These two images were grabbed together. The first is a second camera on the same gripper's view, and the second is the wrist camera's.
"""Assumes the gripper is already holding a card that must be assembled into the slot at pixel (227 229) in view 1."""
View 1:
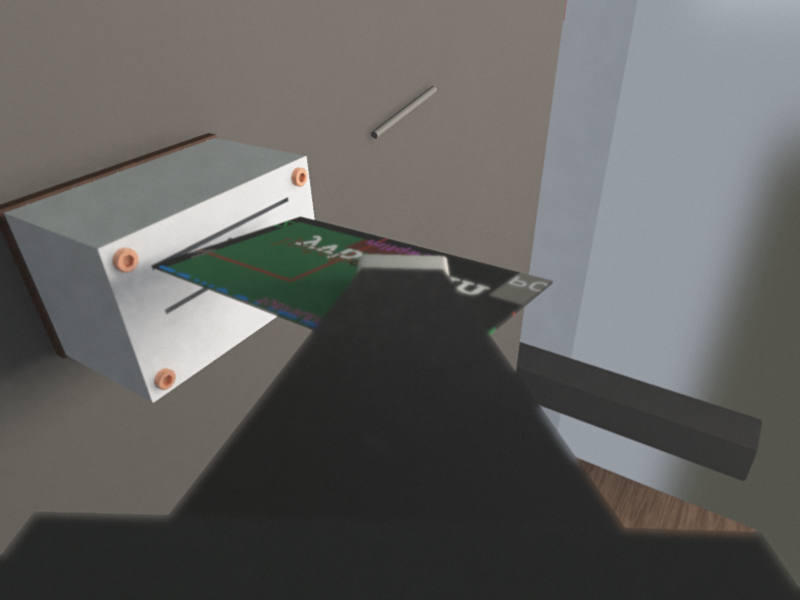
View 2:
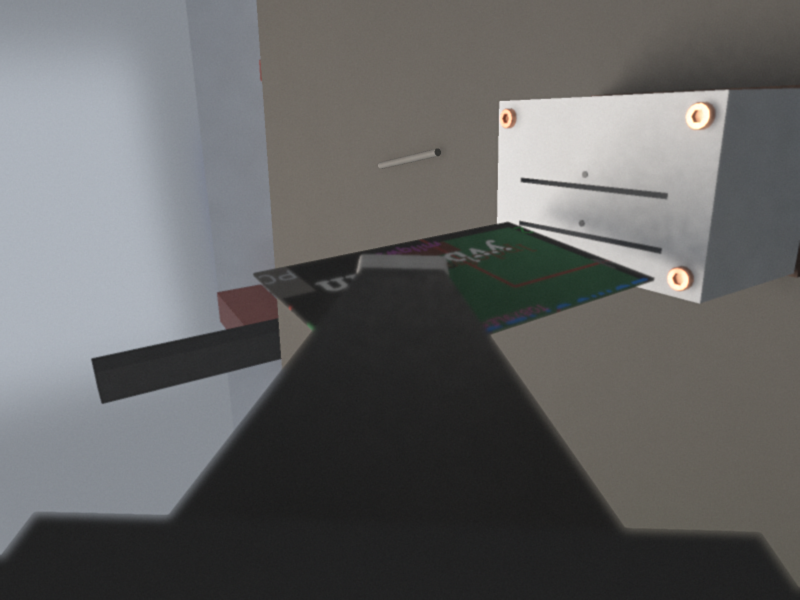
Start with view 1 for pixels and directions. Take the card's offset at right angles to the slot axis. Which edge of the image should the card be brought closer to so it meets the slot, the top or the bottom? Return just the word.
top
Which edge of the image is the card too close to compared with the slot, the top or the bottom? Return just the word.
bottom
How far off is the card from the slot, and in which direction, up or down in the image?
1.9 mm down
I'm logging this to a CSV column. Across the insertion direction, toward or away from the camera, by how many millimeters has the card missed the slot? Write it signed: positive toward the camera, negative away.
5.2
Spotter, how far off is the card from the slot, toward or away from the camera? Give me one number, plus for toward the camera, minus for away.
+5.2 mm
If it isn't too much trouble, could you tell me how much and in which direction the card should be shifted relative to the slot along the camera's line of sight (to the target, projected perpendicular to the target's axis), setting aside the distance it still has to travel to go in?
5.2 mm away from the camera
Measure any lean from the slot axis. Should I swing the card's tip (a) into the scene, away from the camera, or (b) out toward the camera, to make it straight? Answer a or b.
b
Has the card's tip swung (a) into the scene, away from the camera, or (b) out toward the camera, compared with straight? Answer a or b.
a
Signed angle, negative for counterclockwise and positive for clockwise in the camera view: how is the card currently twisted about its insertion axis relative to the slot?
8°
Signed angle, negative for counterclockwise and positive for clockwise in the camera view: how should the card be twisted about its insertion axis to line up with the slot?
-8°
